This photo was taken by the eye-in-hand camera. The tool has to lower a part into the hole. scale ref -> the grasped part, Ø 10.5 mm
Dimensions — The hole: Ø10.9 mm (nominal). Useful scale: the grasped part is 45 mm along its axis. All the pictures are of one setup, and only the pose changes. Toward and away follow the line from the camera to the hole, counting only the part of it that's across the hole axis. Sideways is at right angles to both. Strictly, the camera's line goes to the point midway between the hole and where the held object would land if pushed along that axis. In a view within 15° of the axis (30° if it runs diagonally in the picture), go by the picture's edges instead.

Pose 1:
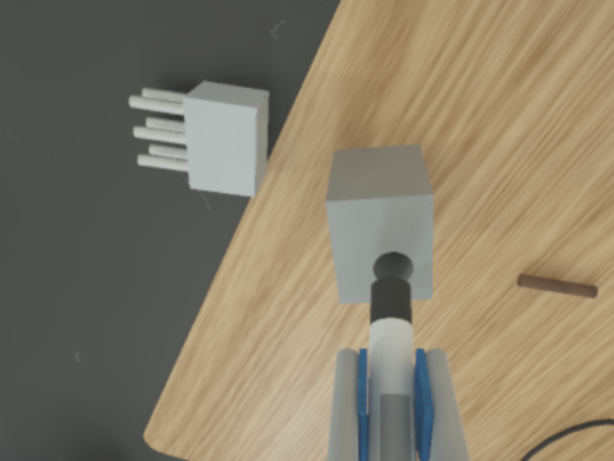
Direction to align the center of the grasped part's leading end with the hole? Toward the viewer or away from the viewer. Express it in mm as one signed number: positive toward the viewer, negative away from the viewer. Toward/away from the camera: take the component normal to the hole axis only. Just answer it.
1.7
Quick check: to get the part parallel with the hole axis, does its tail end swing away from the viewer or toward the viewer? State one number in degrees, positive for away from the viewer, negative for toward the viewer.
-22
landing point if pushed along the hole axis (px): x=389, y=274
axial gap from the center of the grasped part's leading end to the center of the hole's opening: 5.4 mm

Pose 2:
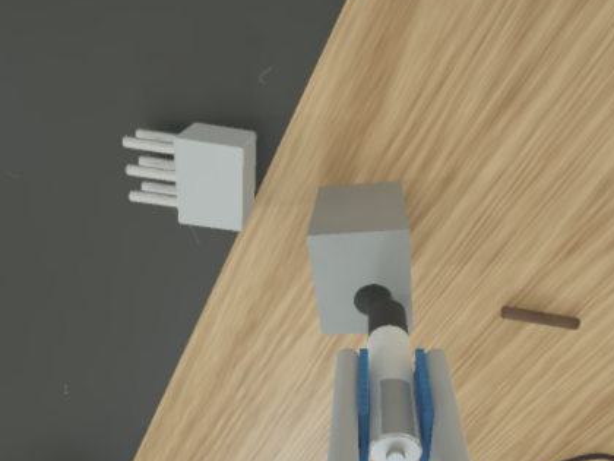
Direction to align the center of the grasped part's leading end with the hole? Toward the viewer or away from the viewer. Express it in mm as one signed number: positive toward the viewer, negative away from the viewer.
3.5
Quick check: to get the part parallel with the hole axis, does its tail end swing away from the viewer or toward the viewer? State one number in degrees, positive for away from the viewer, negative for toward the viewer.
0
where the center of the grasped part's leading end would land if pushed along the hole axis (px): x=386, y=310
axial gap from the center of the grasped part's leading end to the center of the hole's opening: 1.6 mm

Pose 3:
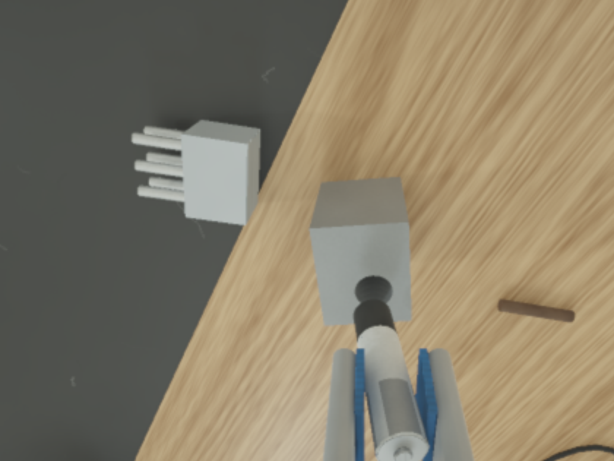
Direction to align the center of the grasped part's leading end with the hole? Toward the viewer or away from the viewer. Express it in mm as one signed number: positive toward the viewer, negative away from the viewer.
2.9
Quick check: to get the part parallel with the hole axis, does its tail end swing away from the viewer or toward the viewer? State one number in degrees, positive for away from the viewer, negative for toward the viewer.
0
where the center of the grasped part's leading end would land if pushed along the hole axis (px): x=371, y=300
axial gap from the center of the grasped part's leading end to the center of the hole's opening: 6.7 mm

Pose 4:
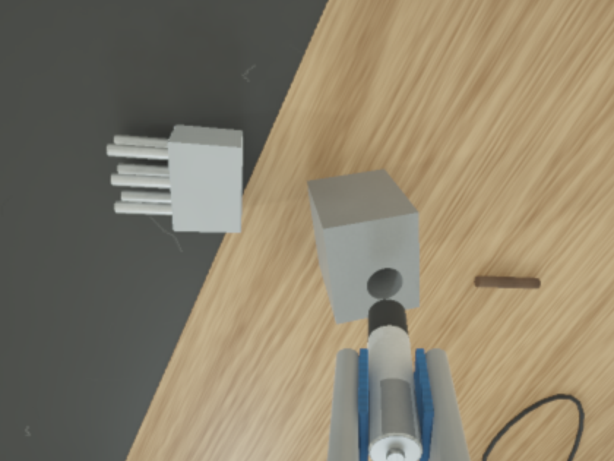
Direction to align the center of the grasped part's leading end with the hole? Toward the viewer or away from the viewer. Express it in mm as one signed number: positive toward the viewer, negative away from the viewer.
2.4
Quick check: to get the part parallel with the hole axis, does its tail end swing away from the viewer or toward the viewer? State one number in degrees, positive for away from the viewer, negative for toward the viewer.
6
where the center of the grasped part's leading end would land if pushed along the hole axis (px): x=378, y=294
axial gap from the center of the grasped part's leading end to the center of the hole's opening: 9.5 mm

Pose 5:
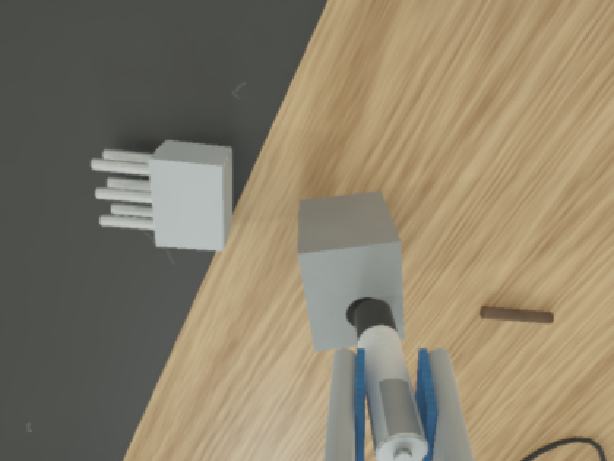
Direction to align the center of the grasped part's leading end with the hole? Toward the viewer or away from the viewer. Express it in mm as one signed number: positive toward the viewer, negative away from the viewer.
0.4
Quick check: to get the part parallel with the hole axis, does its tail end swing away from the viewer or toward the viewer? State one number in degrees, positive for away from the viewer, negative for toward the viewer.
0
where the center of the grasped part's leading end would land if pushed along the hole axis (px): x=372, y=313
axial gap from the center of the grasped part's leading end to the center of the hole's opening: 0.2 mm

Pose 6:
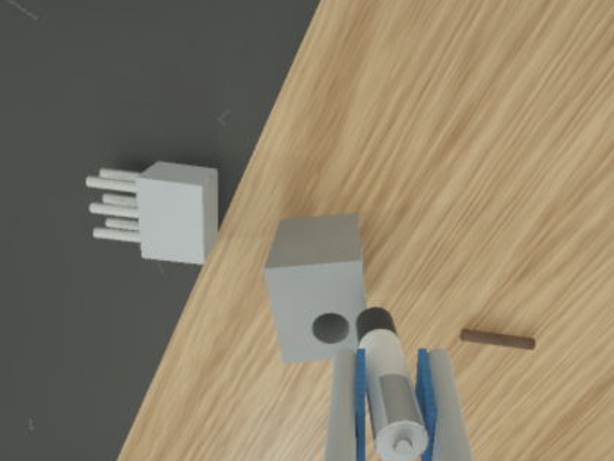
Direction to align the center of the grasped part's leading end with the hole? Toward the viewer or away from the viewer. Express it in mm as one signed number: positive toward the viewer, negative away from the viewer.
-3.8
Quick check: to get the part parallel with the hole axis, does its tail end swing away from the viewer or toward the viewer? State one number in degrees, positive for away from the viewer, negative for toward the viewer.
4
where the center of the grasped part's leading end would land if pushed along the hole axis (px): x=373, y=316
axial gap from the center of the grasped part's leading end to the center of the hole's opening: 3.0 mm

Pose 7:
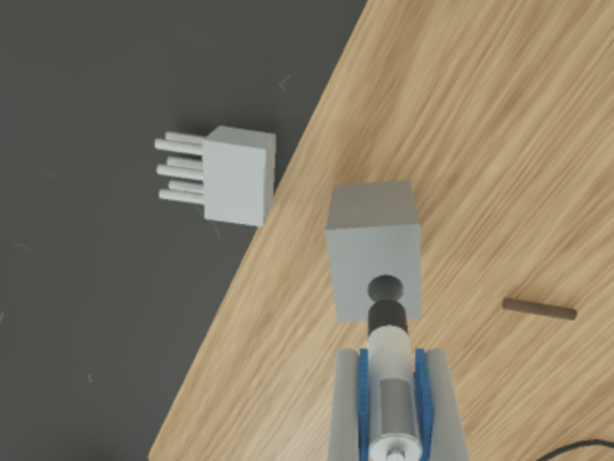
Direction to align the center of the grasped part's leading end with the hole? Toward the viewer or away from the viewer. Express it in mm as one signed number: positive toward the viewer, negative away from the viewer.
0.0
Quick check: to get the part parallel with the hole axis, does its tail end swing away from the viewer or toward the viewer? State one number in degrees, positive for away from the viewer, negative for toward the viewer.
0
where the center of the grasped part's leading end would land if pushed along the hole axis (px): x=385, y=290
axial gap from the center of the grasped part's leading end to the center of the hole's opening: 11.8 mm

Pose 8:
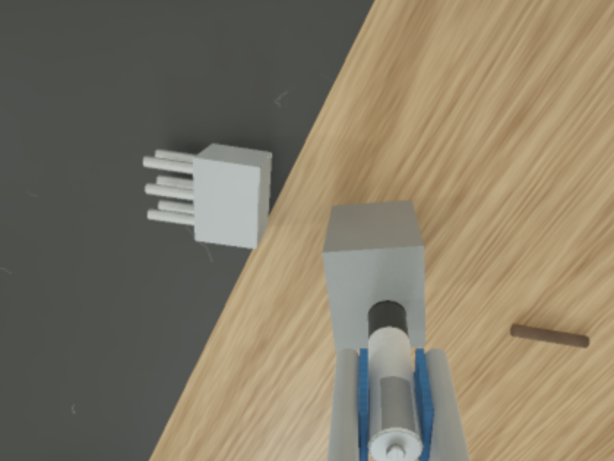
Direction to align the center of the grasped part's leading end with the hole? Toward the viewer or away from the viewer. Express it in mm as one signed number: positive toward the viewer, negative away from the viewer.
0.0
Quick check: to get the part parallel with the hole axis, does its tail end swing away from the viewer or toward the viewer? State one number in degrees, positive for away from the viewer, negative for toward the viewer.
0
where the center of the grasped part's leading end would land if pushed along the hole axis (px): x=387, y=316
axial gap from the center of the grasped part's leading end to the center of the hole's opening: 0.3 mm
